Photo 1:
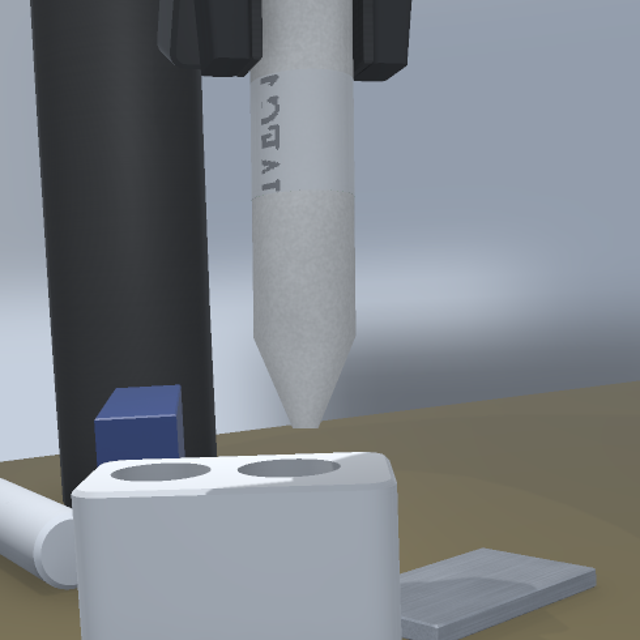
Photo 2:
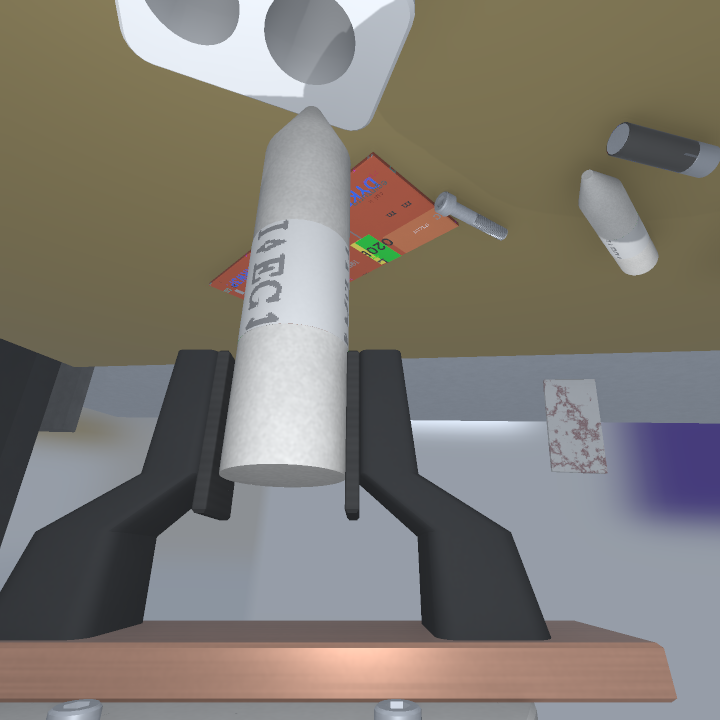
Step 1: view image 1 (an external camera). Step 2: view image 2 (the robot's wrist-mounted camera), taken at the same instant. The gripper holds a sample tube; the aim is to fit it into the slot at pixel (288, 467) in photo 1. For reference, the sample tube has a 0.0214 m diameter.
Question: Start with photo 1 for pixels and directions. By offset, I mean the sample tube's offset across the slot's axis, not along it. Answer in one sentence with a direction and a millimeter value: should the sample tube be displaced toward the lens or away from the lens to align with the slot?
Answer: It should be displaced 12 mm away from the lens.
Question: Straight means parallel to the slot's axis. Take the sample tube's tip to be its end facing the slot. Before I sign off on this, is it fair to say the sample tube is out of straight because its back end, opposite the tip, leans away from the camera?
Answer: Yes
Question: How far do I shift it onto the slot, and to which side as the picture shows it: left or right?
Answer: 4 mm to the left
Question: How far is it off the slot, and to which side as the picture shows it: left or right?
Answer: 4 mm to the right
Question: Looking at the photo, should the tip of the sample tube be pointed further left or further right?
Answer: It should be pointed further right.
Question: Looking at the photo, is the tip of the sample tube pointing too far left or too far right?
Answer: It's pointing too far left.
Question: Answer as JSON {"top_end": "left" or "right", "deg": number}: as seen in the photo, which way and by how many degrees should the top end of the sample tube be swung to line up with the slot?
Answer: {"top_end": "left", "deg": 1.7}
